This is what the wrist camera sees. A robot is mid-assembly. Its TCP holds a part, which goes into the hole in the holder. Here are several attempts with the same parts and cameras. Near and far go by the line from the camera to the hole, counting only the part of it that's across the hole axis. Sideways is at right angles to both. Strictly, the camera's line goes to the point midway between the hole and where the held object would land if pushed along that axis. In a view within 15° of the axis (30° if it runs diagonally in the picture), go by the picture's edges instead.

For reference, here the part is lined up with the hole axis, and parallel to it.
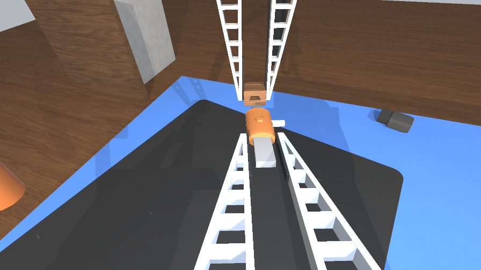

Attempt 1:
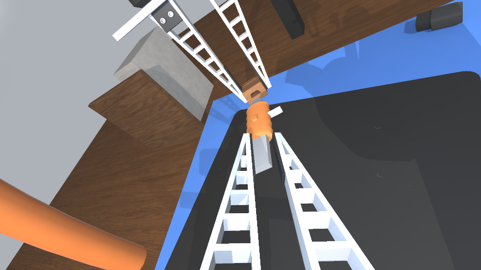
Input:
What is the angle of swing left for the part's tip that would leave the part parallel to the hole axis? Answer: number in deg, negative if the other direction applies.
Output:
2.9
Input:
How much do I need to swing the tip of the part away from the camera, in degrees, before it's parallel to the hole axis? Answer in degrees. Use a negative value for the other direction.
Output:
6.1
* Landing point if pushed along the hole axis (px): (255, 90)
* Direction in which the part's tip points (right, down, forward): [0.02, -0.59, 0.80]

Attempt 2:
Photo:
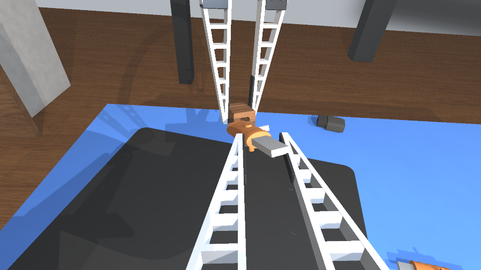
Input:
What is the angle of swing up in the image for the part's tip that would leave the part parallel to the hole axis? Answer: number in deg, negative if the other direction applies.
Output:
7.1
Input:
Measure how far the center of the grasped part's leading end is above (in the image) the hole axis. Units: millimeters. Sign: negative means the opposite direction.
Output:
-10.3
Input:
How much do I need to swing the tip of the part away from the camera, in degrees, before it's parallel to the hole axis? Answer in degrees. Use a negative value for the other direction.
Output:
-8.8
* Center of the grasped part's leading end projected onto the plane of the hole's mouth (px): (231, 124)
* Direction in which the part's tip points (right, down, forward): [-0.36, -0.23, 0.90]

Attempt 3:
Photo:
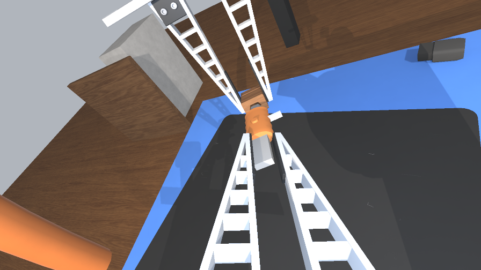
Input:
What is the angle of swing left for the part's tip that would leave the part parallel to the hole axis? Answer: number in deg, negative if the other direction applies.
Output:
0.2
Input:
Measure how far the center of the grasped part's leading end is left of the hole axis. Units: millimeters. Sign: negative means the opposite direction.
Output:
0.0
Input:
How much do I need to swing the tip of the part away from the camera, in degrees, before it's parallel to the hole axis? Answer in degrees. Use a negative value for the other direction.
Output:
0.0
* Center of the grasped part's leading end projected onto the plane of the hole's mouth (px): (255, 105)
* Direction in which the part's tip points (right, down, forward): [-0.01, -0.50, 0.87]

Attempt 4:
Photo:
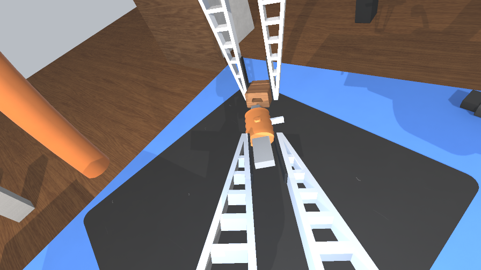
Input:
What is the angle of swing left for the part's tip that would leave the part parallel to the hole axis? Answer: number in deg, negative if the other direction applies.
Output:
-12.8
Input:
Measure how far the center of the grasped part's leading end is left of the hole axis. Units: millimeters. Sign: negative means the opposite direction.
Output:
-1.2
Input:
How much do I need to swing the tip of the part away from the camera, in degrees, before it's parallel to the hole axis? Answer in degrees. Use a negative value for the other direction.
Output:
-14.5
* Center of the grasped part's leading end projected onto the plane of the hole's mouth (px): (257, 102)
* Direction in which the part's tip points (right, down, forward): [-0.01, -0.50, 0.87]

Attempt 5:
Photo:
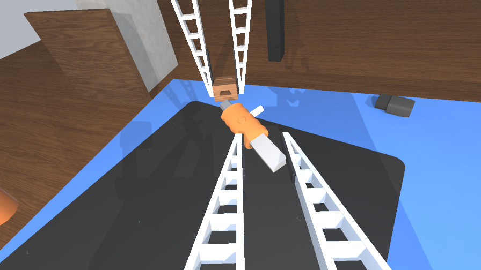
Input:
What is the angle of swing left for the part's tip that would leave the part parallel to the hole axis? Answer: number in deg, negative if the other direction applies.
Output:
-26.9
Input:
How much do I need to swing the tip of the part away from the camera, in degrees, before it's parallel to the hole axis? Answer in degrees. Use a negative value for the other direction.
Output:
2.8
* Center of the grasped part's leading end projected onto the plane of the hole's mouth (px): (224, 96)
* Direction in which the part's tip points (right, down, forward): [-0.45, -0.54, 0.71]

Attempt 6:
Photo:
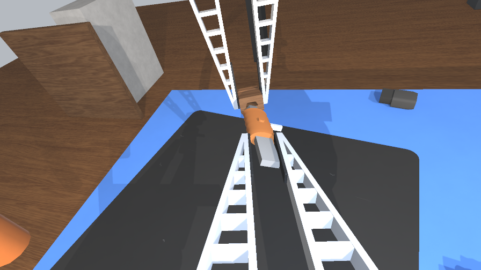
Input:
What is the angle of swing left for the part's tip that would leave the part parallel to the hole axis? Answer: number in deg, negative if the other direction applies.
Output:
0.6
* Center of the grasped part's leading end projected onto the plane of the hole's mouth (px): (252, 106)
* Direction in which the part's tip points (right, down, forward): [-0.08, -0.49, 0.87]

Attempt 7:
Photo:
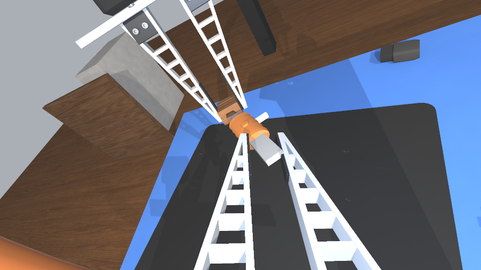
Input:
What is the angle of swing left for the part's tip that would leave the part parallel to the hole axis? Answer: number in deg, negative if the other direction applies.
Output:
-12.3
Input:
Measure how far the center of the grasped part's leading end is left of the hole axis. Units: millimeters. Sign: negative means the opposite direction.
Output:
-2.9
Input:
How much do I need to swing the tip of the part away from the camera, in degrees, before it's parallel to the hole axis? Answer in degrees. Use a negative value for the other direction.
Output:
-3.4
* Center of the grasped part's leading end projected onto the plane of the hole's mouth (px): (233, 110)
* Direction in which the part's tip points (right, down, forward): [-0.30, -0.36, 0.88]
